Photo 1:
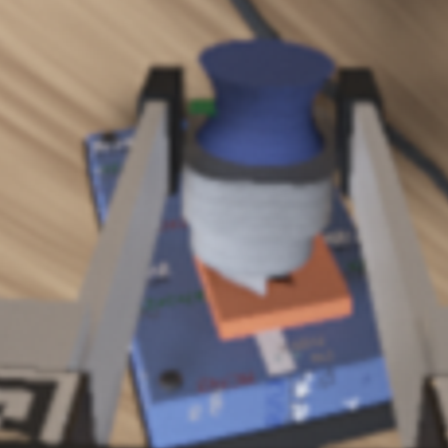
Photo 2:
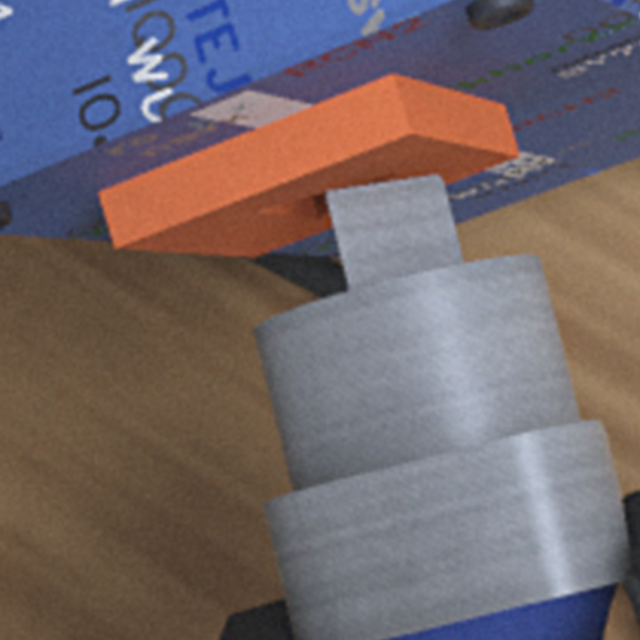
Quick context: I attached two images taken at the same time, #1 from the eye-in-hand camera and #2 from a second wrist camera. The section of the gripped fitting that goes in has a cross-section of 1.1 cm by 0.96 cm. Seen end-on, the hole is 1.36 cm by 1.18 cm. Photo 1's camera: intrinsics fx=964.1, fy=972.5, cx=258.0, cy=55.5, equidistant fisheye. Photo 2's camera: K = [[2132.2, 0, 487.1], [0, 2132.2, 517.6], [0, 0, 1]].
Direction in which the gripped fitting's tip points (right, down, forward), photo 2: [-0.24, -0.97, 0.04]
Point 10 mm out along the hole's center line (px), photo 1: [271, 235]
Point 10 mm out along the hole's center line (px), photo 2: [358, 307]
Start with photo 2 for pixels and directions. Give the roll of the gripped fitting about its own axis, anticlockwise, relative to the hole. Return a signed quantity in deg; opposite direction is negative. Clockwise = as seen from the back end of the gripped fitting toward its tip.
-15.8
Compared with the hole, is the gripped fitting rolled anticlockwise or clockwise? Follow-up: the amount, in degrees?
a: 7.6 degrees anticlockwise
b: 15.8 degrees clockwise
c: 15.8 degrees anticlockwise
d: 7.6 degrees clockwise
b
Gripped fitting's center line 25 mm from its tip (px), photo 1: [256, 190]
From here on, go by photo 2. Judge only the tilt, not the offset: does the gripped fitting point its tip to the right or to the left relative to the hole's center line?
Right
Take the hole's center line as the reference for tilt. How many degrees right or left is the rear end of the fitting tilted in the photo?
3.0° left.
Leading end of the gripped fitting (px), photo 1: [249, 276]
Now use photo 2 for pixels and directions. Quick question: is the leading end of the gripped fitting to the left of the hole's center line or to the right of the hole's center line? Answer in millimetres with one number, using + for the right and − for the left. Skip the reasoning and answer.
4.1
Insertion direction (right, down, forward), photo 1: [-0.01, 0.85, 0.52]
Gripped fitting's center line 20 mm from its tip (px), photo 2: [425, 414]
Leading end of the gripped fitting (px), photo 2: [371, 192]
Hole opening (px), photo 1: [270, 268]
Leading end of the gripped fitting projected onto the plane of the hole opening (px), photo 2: [367, 178]
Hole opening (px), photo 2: [325, 200]
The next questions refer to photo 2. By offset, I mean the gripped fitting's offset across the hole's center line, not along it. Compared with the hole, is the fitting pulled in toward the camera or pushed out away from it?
Pulled in
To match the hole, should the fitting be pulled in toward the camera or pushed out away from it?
Pushed out
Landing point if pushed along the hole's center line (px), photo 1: [249, 280]
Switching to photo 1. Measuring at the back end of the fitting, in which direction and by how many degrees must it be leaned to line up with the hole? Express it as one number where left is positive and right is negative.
+2.9°
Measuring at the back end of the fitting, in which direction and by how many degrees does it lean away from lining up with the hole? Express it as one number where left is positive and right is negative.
-2.9°
